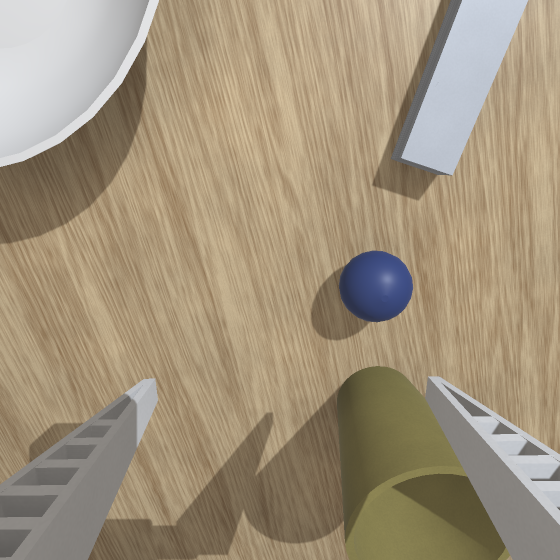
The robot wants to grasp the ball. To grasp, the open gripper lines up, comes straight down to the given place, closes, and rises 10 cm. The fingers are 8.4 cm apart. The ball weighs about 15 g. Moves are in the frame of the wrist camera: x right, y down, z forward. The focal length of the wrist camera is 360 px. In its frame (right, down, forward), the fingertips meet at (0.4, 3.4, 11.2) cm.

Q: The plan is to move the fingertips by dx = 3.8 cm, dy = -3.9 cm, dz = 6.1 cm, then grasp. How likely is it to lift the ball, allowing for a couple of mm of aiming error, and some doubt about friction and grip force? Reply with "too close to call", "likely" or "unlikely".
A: too close to call
